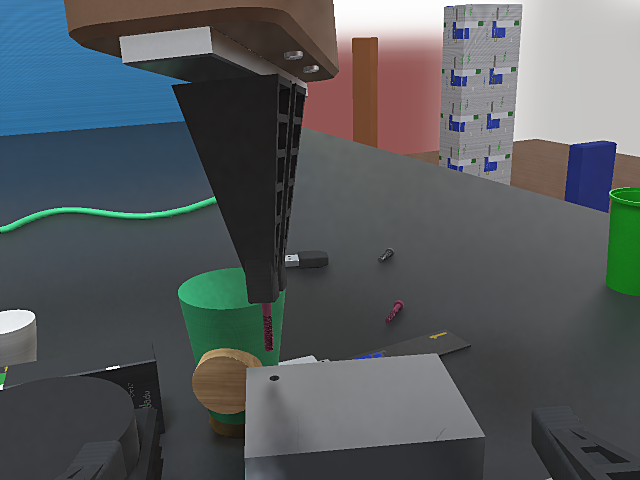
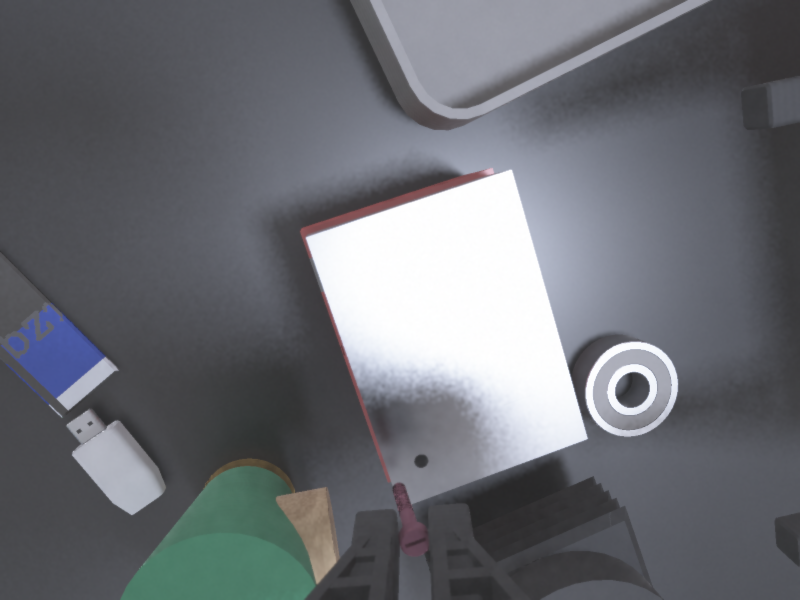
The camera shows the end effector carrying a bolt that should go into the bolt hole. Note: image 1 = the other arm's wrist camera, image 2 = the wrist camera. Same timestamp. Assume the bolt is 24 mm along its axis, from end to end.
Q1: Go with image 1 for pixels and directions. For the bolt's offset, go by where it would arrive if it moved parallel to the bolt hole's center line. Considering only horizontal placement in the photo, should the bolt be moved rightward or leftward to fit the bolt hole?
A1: It should be moved rightward.
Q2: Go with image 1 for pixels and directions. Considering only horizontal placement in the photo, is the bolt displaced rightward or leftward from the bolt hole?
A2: It's displaced leftward.
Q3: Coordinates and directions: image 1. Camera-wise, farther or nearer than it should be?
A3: Farther
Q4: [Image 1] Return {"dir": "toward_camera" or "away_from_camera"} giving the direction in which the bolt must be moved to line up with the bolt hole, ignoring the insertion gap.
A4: {"dir": "toward_camera"}
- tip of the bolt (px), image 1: [269, 349]
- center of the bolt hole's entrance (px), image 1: [274, 378]
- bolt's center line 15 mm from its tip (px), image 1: [266, 307]
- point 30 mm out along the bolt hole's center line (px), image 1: [269, 292]
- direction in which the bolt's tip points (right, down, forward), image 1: [0.03, 0.95, 0.31]
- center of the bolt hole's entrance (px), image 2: [421, 461]
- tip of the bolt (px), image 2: [398, 488]
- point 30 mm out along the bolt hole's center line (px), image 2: [447, 522]
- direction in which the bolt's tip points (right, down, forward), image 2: [-0.14, -0.15, 0.98]
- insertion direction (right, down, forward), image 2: [-0.14, -0.15, 0.98]
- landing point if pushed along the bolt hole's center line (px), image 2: [395, 475]
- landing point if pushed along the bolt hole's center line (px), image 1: [270, 367]
